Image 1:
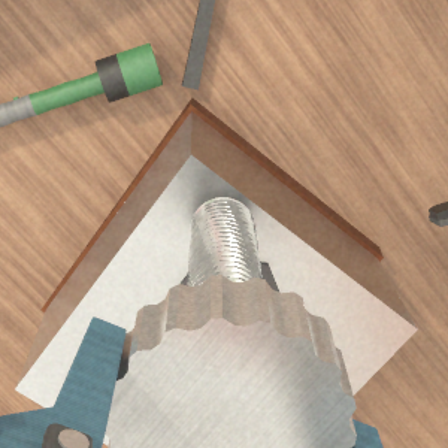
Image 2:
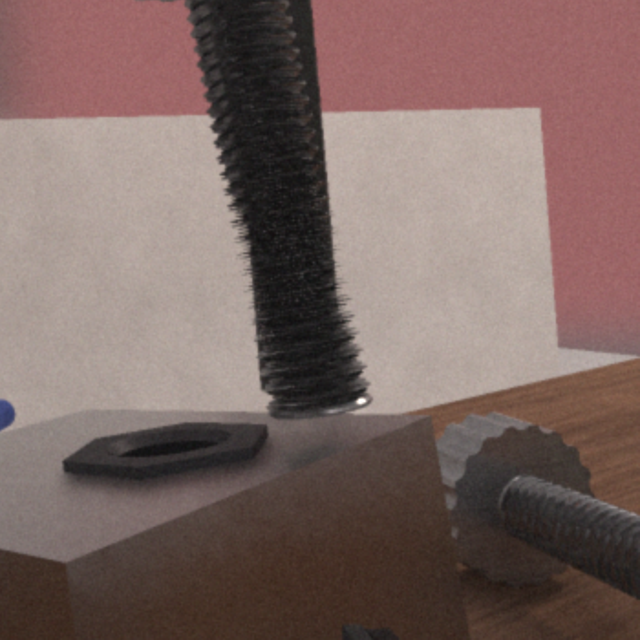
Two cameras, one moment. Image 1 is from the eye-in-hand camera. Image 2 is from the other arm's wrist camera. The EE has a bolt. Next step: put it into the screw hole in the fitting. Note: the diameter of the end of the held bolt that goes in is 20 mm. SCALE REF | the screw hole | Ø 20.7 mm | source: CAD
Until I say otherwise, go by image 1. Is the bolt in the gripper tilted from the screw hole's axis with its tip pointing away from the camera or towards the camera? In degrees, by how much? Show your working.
Tip at [223, 227]
50 mm back along its center line: [225, 299]
If it were straight, that would be at [229, 291]
The difference has a component of 7.3 px away from the camera
At about 3.75 px/mm, that's 7.3 / 3.75 = 1.9 mm
Its rear end leans asin(1.9 / 50) = 2° that way, so its tip points towards the camera
=> 2 deg towards
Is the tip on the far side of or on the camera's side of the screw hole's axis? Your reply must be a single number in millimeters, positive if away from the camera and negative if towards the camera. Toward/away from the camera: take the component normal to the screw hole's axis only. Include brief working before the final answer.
Image 1: tip at [223, 227], screw hole at [227, 313]
Image 2: tip at [320, 409], screw hole at [166, 442]
Let g be the gap along the axis, d the offset away from image 1's camera, and s the offset to the right in image 1
s ≈ 1.1 mm
In image 1 it looks -25.7 mm out along the axis: 0.41 g + 0.91 d = -25.7
In image 2 it looks 2.3 mm out along the axis: 0.98 g + 0.01 d - 0.18 s = 2.3
Solving: g = 2.9 mm, d = -29.5 mm
=> -29.5
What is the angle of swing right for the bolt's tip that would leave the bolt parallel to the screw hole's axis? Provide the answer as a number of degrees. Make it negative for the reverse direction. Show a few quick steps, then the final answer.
Tip at [223, 227]
50 mm back along its center line: [225, 299]
If it were straight, that would be at [229, 291]
The difference has a component of 4.9 px left
At about 4.05 px/mm, that's 4.9 / 4.05 = 1.2 mm
Its rear end leans asin(1.2 / 50) = 1° that way, so its tip points right
=> -1
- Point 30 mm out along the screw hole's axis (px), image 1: [231, 355]
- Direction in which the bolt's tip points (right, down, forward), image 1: [-0.01, -0.52, 0.85]
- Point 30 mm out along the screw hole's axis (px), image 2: [143, 286]
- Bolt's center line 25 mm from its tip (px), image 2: [293, 277]
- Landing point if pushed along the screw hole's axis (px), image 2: [323, 424]
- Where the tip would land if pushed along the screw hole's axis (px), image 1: [222, 224]
